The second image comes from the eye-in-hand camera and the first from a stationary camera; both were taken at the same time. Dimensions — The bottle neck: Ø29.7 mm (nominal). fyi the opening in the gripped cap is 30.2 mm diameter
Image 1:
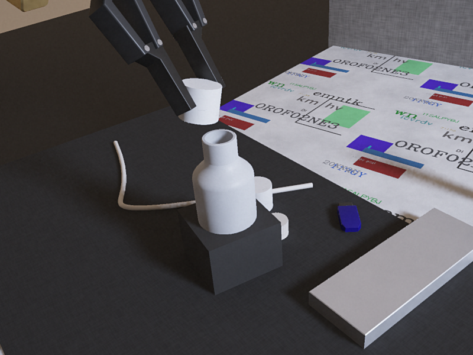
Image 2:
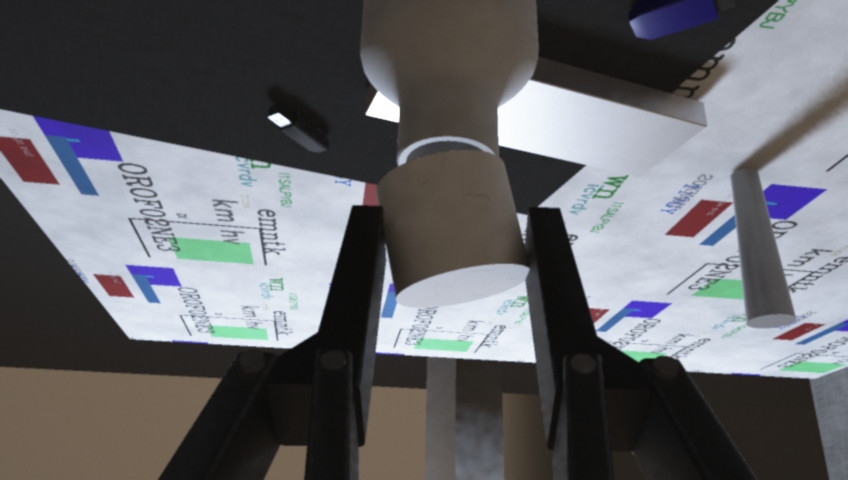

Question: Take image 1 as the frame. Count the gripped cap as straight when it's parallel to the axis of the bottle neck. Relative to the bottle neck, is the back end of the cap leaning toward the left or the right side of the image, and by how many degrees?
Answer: Toward the right side, 11.9 degrees
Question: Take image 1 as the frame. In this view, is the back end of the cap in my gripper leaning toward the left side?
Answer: No
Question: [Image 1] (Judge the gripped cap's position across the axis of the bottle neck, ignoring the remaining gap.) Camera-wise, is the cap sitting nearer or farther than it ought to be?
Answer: farther
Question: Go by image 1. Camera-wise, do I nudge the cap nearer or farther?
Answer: nearer
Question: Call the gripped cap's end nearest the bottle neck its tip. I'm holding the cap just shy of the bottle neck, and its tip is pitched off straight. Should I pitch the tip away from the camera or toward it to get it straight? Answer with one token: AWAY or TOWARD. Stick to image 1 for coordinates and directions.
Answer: AWAY
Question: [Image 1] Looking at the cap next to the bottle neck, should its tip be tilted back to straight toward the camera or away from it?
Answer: Its tip should be tilted back away from the camera.
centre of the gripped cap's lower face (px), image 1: [198, 117]
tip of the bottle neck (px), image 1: [218, 136]
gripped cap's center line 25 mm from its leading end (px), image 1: [201, 89]
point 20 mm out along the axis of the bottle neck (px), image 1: [216, 115]
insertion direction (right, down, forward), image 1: [0.07, 0.84, 0.54]
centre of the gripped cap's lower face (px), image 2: [440, 179]
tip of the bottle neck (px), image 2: [448, 163]
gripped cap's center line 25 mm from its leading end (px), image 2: [460, 271]
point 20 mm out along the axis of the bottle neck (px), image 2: [447, 225]
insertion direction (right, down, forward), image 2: [0.02, -0.91, 0.41]
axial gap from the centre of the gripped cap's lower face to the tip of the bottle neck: 15 mm
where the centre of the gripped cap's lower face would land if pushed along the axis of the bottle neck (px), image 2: [441, 129]
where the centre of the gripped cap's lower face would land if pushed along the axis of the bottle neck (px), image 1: [200, 134]
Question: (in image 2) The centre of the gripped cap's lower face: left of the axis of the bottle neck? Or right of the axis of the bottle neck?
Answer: left
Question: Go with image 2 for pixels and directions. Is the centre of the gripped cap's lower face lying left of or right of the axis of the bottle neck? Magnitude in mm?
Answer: left, 2 mm
